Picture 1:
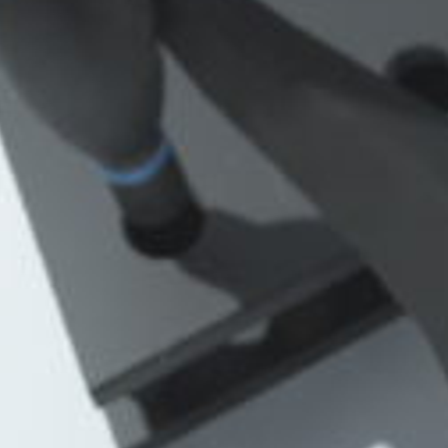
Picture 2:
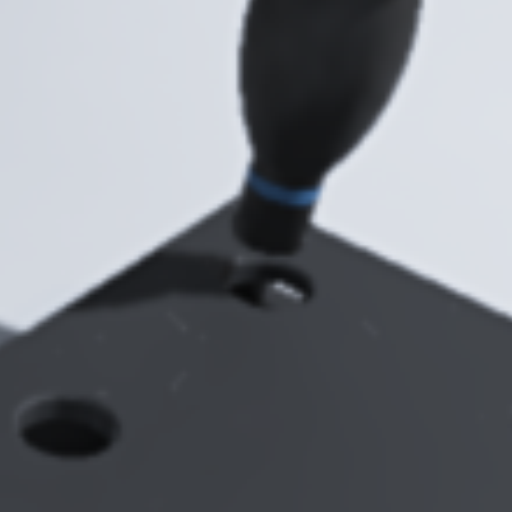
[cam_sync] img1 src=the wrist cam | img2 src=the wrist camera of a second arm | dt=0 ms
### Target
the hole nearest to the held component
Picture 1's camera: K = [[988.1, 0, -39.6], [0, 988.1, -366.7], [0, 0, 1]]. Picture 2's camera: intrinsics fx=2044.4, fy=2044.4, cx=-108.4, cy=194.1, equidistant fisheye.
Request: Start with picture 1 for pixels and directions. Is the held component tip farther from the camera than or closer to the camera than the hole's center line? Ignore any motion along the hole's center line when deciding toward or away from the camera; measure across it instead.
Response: closer
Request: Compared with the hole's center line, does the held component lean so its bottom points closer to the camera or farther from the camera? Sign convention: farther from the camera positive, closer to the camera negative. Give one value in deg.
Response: -5
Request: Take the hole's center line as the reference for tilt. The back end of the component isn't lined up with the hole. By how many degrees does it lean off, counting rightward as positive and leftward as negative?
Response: -3°
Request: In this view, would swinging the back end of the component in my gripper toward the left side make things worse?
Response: Yes
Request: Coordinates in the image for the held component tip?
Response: x=154, y=193
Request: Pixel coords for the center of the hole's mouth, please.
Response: x=163, y=216
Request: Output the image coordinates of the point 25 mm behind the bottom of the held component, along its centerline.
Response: x=71, y=30
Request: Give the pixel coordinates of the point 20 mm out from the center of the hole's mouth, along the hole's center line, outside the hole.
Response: x=114, y=99
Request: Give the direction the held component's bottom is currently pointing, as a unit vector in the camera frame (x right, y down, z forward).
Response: [0.41, 0.87, 0.28]
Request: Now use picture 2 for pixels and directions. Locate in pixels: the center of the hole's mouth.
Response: x=268, y=283
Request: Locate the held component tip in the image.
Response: x=267, y=235
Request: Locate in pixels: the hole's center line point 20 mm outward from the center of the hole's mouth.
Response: x=296, y=126
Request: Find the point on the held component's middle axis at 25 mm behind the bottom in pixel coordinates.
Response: x=326, y=37
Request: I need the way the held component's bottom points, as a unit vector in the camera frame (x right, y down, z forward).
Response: [-0.16, 0.83, 0.53]
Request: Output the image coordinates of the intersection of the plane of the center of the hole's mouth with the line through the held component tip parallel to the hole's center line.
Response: x=259, y=278
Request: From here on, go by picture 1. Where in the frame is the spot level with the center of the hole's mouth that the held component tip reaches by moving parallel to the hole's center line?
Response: x=167, y=225
